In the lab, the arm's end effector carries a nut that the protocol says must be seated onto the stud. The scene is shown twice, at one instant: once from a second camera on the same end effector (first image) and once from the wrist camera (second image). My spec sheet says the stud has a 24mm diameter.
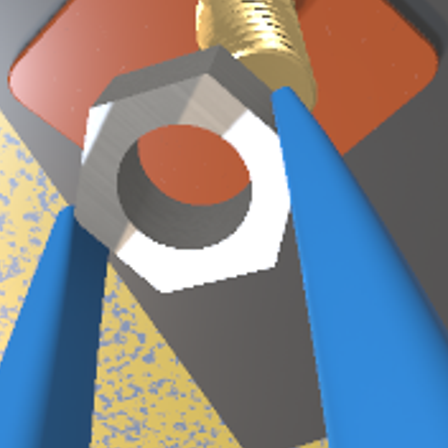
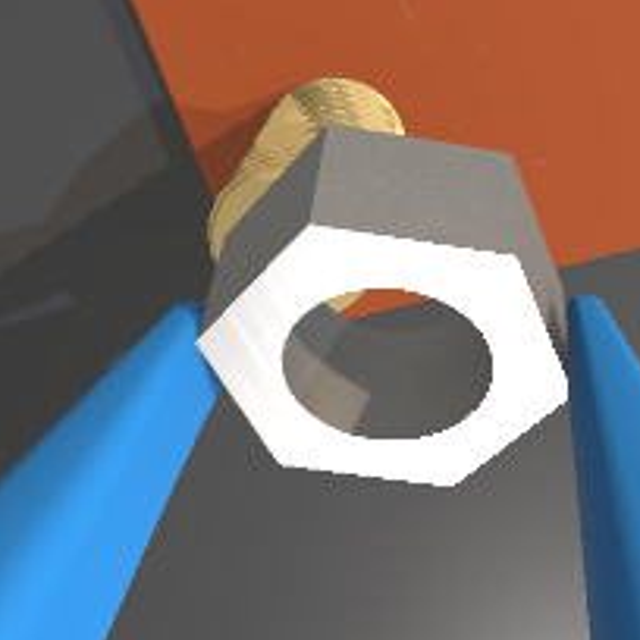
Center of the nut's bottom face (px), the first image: (198, 149)
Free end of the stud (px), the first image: (258, 101)
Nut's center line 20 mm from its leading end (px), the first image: (184, 188)
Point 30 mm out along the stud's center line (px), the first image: (271, 186)
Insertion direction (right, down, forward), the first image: [0.00, -0.56, 0.83]
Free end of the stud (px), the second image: (294, 246)
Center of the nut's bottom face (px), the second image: (397, 260)
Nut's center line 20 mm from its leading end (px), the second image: (388, 366)
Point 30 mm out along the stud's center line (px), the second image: (248, 353)
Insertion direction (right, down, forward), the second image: [0.01, -0.46, 0.89]
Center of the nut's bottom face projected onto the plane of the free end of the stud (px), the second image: (401, 244)
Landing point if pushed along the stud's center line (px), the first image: (198, 134)

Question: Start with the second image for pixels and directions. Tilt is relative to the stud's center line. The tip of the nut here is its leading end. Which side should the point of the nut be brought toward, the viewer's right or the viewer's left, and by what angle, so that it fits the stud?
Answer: The viewer's right, 6°

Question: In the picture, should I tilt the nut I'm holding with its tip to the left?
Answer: No

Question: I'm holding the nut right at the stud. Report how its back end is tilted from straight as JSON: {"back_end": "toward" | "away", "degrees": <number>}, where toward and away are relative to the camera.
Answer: {"back_end": "away", "degrees": 13}

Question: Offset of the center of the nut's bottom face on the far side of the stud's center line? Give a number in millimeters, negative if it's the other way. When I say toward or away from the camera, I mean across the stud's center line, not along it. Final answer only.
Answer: -5.2

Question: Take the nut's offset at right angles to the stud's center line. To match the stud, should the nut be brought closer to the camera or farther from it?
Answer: Farther
